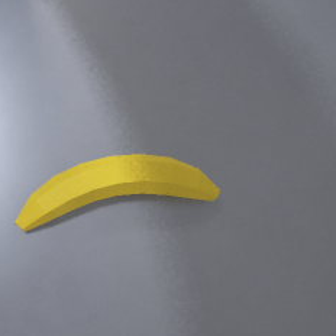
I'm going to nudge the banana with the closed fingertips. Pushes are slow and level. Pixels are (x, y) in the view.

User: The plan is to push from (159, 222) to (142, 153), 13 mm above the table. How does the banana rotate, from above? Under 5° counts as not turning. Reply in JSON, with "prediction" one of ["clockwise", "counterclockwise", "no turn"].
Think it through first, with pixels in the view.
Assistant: In the view, it goes mostly up.
The center of mass is at (115, 183).
The push's line passes right of the center of mass.
Pushing up, right of the center of mass, turns it counterclockwise.
Answer: {"prediction": "counterclockwise"}
